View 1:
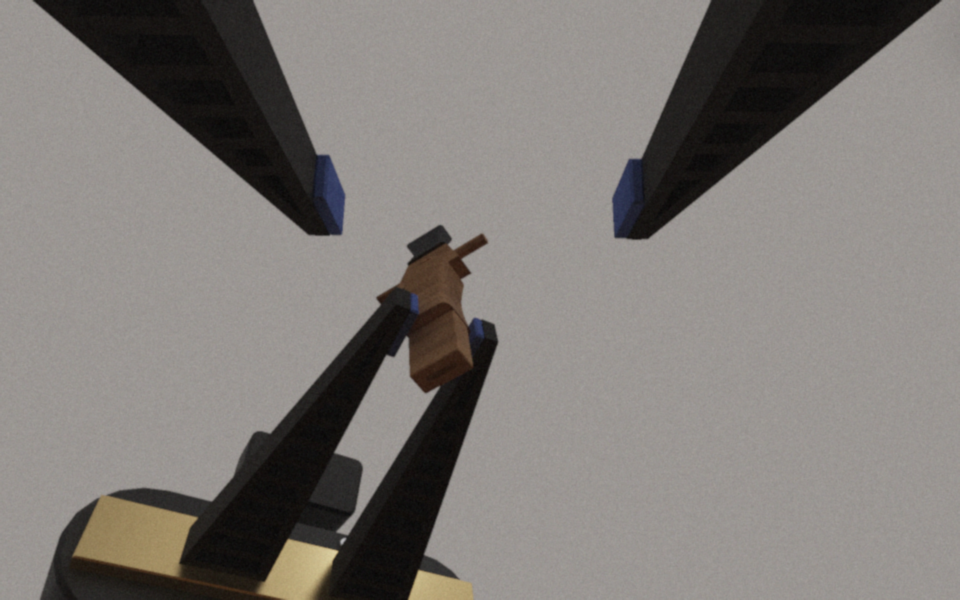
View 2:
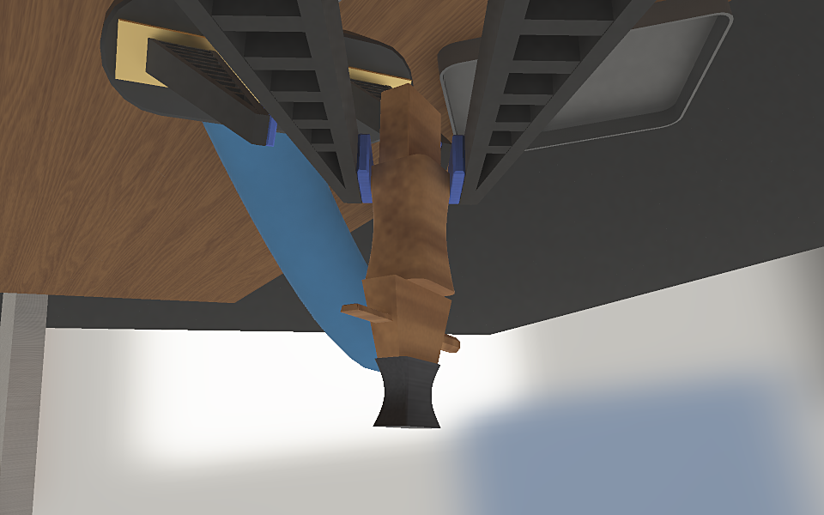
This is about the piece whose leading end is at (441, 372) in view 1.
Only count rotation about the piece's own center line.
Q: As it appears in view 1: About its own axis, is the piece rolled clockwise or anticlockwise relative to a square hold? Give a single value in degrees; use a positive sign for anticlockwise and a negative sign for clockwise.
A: -31.0
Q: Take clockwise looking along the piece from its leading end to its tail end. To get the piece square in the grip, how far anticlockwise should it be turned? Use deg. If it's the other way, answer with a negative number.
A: 31.0
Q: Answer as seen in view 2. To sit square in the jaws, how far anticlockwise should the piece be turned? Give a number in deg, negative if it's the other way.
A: -31.0
